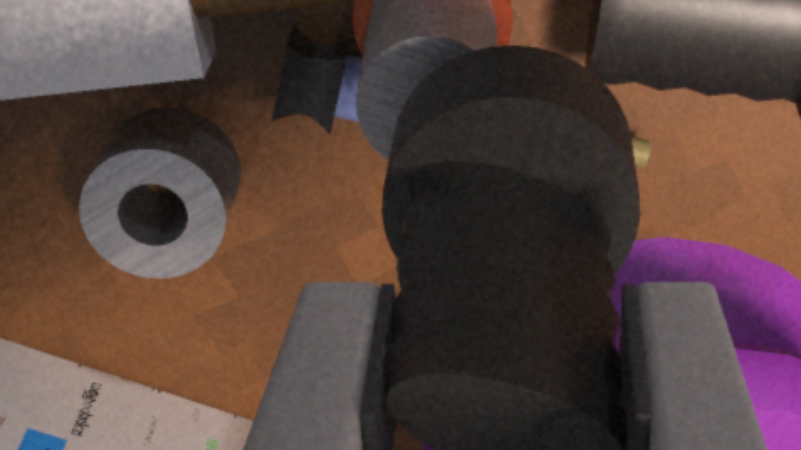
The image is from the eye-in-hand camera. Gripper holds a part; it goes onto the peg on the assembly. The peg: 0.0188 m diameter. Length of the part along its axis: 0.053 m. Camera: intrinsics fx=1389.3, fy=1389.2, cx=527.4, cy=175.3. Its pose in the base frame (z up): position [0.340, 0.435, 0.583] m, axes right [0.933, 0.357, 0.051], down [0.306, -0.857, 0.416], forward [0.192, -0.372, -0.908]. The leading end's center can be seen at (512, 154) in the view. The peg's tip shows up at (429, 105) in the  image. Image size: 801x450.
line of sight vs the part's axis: 28°

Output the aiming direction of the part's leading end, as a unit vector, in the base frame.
[0.02, 0.09, -1.00]

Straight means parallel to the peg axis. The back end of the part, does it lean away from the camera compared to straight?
Yes

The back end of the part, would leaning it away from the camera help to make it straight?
No

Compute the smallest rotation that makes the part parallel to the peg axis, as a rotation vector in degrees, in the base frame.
[-5, 1, 0]
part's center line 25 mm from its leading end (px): (510, 262)
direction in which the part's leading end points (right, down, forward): [0.00, -0.49, 0.87]

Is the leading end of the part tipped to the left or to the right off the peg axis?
right

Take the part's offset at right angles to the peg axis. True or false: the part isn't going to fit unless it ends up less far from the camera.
True

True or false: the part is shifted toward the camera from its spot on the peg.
False
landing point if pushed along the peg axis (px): (510, 136)
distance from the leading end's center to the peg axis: 0.0112 m
